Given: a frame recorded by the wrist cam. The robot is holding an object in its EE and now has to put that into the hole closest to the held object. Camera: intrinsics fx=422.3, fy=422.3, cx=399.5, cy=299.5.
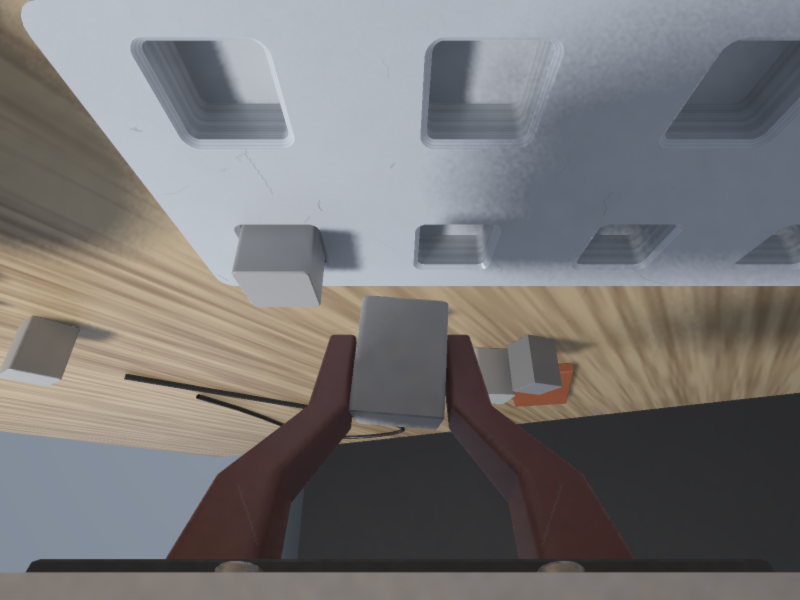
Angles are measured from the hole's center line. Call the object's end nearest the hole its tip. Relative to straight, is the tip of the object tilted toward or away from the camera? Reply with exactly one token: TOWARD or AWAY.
TOWARD
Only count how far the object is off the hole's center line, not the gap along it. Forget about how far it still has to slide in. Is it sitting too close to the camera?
Yes
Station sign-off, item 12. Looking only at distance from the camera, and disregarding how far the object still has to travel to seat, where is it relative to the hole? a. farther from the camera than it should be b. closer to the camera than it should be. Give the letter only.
b
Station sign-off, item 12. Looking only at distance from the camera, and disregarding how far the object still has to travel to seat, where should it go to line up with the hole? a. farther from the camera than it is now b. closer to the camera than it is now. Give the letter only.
a
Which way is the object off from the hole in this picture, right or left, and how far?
Left, 13.1 mm
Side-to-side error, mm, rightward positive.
-13.1 mm
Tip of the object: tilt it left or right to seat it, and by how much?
Left by 5°
